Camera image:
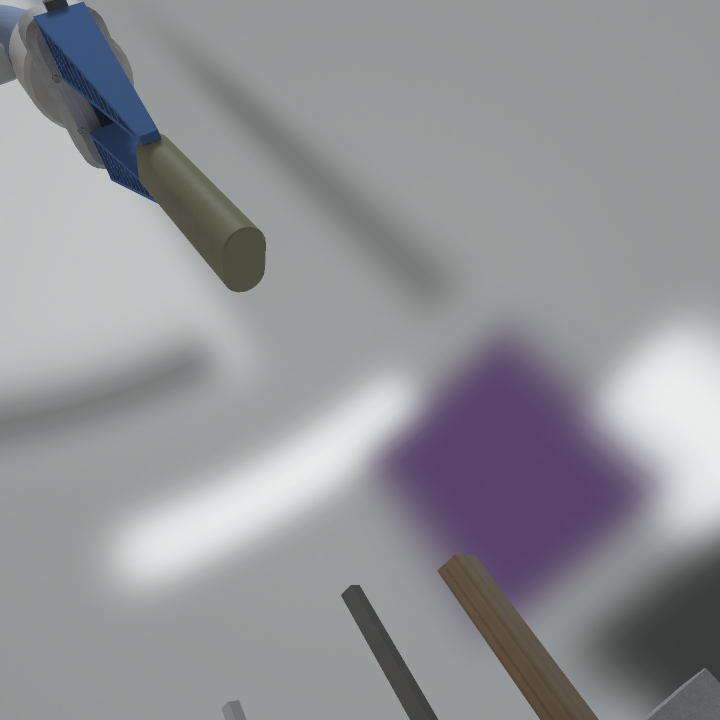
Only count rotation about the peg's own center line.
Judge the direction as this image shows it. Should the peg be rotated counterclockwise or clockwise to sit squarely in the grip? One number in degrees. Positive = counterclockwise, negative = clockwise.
16
